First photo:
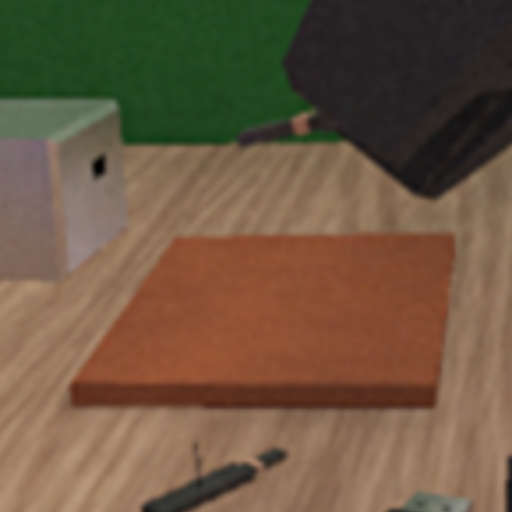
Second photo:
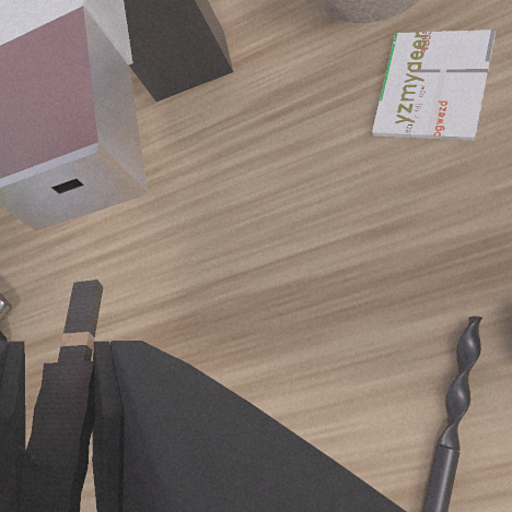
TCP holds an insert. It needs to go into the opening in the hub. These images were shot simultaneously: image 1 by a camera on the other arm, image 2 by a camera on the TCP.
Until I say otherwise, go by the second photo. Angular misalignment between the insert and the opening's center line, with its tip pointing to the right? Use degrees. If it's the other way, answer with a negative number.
14
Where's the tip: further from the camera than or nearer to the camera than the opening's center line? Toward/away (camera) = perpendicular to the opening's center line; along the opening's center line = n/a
nearer
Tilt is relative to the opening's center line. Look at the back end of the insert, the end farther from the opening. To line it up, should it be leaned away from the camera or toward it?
Away
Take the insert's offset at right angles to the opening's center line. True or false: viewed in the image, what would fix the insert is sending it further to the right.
False
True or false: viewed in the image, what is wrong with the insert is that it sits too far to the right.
True
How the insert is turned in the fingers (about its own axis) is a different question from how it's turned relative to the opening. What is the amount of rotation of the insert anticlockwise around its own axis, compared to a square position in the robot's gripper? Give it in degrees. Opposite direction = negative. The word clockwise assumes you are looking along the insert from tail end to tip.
29
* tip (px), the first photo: x=243, y=138
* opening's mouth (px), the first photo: x=99, y=167
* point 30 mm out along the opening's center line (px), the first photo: x=337, y=169
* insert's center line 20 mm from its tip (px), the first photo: x=393, y=102
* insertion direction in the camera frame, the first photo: [-0.96, -0.01, 0.29]
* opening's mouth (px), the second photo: x=67, y=186
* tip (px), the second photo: x=88, y=284
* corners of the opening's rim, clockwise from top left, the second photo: x=51, y=187, x=76, y=179, x=83, y=185, x=59, y=193
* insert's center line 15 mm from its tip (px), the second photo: x=68, y=389
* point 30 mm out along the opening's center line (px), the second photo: x=83, y=383
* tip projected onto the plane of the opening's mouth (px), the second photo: x=78, y=171
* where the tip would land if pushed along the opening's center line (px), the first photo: x=107, y=138
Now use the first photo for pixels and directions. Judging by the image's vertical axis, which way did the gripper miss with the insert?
Up
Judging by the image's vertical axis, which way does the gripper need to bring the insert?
Down
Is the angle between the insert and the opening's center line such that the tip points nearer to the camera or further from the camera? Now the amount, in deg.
11° further
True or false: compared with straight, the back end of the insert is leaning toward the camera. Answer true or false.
true
